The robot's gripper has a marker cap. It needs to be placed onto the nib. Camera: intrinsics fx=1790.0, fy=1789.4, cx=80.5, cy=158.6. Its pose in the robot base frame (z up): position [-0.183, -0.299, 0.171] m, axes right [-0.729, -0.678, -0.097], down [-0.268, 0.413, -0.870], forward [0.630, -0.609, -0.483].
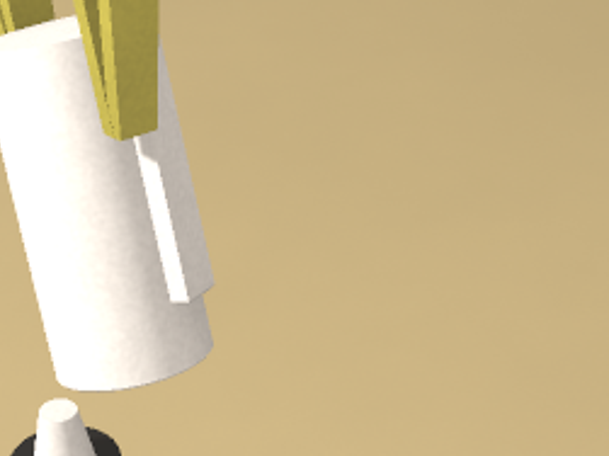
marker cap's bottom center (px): (135, 361)
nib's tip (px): (58, 410)
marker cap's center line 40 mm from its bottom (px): (60, 43)
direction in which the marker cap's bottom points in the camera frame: [0.22, 0.95, 0.21]
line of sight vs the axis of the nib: 53 degrees
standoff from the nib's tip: 4.7 mm
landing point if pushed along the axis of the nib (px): (138, 392)

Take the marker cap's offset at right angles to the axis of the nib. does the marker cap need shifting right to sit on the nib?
no

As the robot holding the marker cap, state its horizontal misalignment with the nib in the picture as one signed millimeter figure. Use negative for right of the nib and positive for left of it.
-10.0 mm

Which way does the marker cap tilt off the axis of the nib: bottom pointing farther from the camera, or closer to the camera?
closer

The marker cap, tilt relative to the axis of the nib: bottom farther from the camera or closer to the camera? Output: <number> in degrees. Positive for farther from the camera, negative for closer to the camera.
-17

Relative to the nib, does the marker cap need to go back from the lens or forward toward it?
Forward toward the lens, 1.9 mm.

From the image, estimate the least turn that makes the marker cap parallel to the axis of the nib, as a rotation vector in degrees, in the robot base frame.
[-7, -17, 0]

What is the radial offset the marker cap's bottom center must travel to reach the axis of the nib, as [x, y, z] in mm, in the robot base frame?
[5.5, 8.5, 0.0]
